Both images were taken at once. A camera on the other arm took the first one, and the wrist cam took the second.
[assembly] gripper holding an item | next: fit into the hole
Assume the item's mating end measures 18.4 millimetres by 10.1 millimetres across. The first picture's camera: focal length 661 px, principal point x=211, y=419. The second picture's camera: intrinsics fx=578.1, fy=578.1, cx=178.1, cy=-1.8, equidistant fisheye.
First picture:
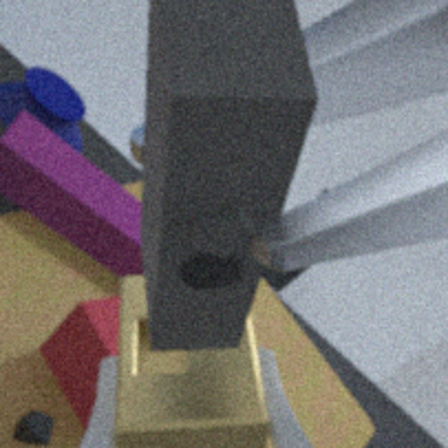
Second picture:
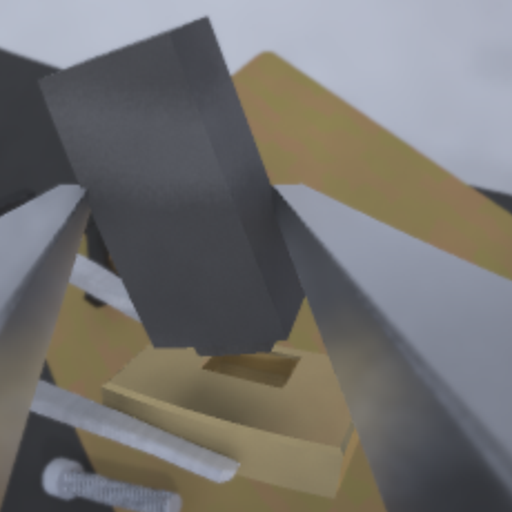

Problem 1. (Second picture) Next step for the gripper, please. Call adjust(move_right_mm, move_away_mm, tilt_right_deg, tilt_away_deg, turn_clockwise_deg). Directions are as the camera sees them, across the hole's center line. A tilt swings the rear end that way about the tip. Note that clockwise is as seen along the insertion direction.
adjust(2.2, 6.2, 20, 0, 4)

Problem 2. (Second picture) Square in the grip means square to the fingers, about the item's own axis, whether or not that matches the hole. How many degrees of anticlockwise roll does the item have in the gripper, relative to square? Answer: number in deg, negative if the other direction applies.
-26
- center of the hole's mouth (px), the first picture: x=161, y=342
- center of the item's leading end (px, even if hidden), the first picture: x=185, y=305
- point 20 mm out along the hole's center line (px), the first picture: x=154, y=277
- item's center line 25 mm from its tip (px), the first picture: x=195, y=238
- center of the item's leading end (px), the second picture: x=241, y=342
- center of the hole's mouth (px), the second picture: x=250, y=363
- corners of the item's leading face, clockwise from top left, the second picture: x=215, y=332, x=282, y=326, x=271, y=352, x=200, y=356
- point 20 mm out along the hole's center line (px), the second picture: x=252, y=297
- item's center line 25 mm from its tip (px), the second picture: x=204, y=254
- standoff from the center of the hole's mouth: 11 mm
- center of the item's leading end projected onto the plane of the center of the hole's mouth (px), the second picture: x=240, y=377
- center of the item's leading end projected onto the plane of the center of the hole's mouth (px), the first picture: x=187, y=340
